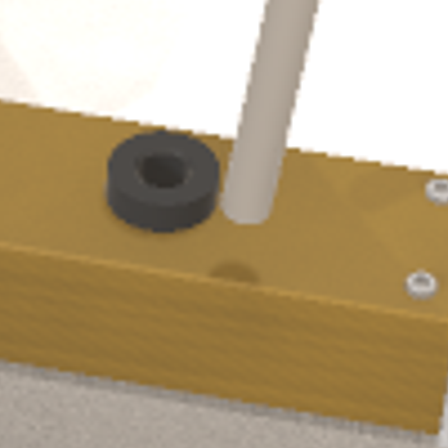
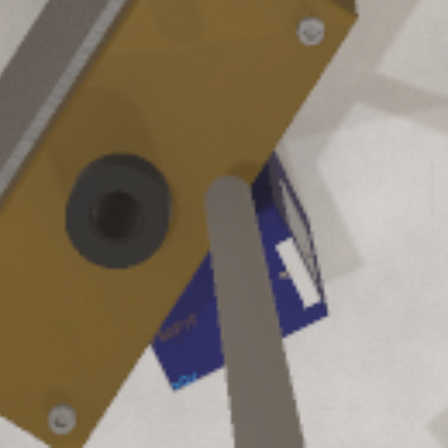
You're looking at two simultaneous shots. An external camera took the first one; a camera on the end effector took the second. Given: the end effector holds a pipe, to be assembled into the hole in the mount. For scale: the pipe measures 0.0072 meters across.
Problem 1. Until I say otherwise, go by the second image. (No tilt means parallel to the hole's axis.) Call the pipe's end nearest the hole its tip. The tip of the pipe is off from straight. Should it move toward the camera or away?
toward
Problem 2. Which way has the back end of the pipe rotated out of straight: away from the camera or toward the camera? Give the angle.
Toward the camera, 5°
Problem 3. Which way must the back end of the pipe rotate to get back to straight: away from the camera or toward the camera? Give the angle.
Away from the camera, 5°
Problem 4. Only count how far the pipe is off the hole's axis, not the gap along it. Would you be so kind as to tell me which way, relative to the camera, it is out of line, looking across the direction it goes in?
Toward the camera
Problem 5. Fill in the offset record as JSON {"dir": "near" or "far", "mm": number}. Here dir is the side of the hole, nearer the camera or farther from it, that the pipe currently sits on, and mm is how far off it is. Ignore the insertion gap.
{"dir": "near", "mm": 8.2}
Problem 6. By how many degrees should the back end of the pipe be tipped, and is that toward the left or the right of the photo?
5°, toward the left.
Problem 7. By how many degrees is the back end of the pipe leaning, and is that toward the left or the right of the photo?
5°, toward the right.
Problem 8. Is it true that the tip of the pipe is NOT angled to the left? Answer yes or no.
no
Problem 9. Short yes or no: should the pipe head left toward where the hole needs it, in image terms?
Yes
